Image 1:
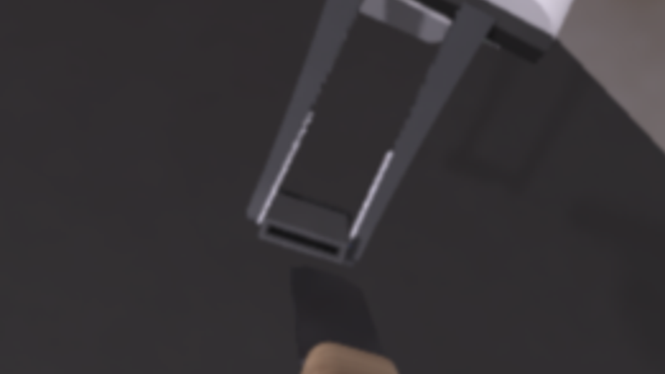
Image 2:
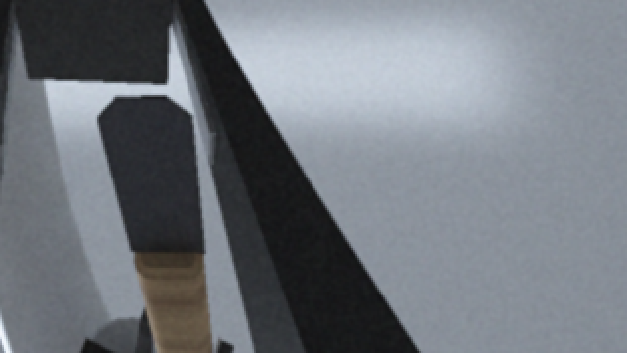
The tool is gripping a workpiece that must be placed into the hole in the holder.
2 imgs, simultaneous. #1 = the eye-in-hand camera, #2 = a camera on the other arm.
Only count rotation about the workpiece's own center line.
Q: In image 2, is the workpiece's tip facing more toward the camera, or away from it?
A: Toward

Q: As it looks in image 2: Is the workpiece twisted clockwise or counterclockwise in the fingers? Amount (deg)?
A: 21 degrees counterclockwise
